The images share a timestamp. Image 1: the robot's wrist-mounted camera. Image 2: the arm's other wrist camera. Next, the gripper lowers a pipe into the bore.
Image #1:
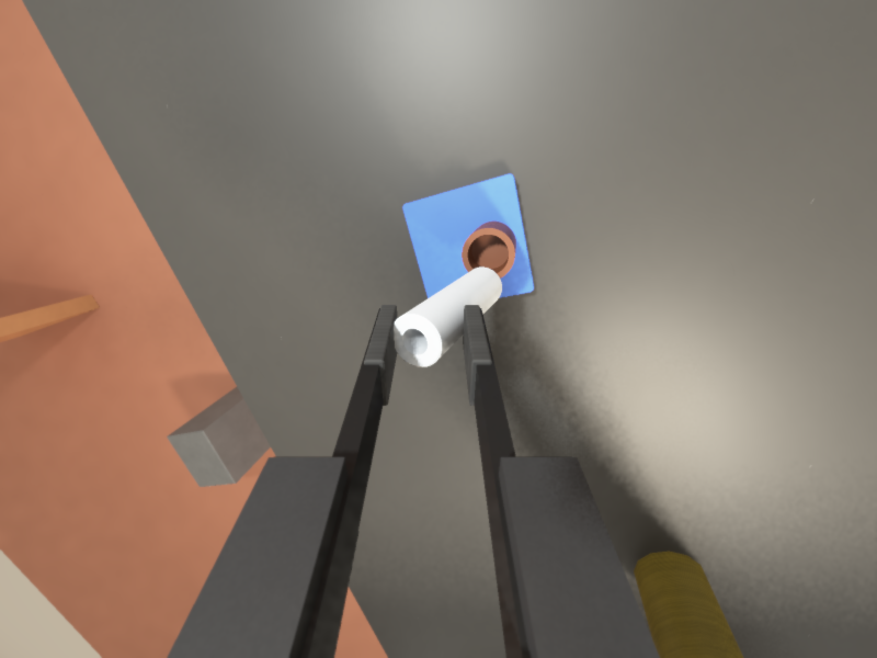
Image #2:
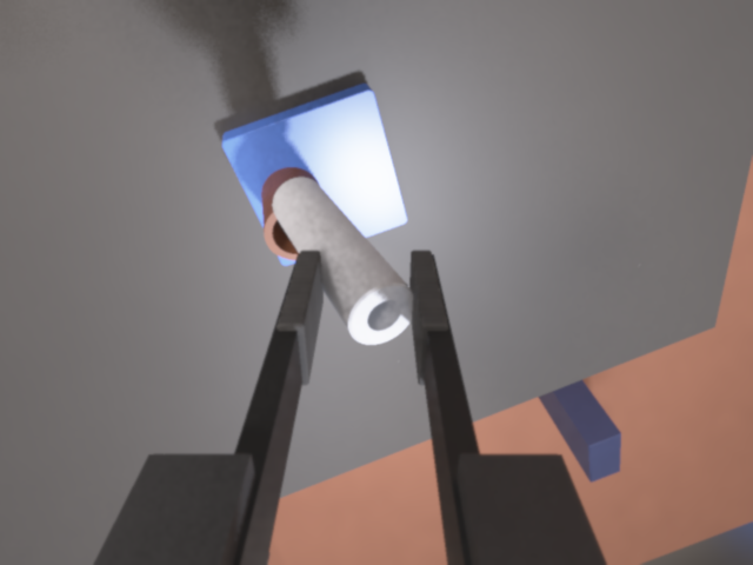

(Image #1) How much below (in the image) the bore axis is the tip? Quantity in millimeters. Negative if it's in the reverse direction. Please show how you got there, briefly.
Tip at (483, 286), bore at (487, 255)
Gap along the axis ≈ 4.0 mm
Pushed straight in, it lands at (483, 284)
Its miss has a component of 29.2 px toward the bottom of the picture
Scale that way ≈ 1.81 px/mm
Offset = 29.2 / 1.81 = 16.1 mm
Answer: +16.1
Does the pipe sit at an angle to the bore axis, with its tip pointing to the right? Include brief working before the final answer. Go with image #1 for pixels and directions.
Tip at (483, 286)
50 mm back along its center line: (445, 317)
If it were straight, that would be at (470, 318)
The difference has a component of 26.1 px to the left
At about 2.34 px/mm, that's 26.1 / 2.34 = 11.2 mm
Its back end leans asin(11.2 / 50) = 13° that way, so its tip points to the right
Answer: Yes
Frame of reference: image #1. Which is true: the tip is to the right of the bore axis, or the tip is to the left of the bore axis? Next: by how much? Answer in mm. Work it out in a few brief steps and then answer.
Tip at (483, 286), bore at (487, 255)
Gap along the axis ≈ 4.0 mm
Pushed straight in, it lands at (483, 284)
Its miss has a component of 2.6 px to the left
Scale that way ≈ 1.84 px/mm
Offset = 2.6 / 1.84 = 1.4 mm
Answer: 1.4 mm left
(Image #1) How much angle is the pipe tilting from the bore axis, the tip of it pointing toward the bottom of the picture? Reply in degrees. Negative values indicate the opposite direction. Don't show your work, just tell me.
-1
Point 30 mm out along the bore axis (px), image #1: (481, 267)
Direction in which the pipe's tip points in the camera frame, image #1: [0.43, -0.36, 0.83]
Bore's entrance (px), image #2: (298, 232)
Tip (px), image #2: (299, 202)
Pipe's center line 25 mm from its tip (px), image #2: (320, 231)
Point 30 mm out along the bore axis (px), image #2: (305, 274)
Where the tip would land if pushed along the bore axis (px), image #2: (298, 198)
